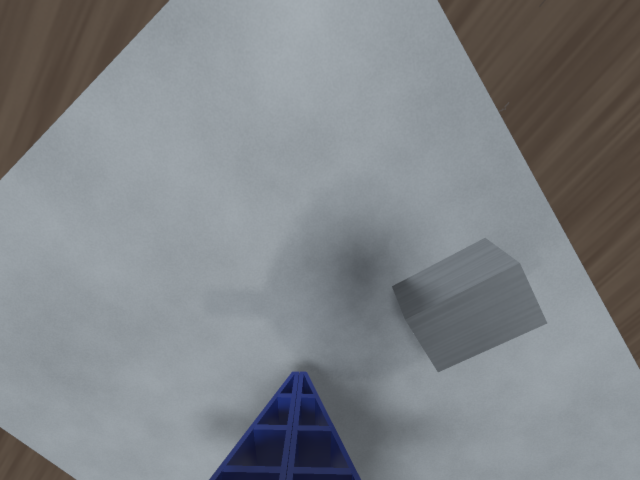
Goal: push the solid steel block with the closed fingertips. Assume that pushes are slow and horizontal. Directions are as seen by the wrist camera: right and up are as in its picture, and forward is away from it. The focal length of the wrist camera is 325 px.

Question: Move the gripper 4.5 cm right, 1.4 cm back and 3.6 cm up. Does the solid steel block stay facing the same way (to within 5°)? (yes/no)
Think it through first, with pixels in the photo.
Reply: The push goes from [299, 382] to [416, 302].
In the photo, it goes mostly right.
The center of mass is at [462, 303].
The push's line passes above the center of mass.
Pushing right, above the center of mass, turns it clockwise.
Answer: no
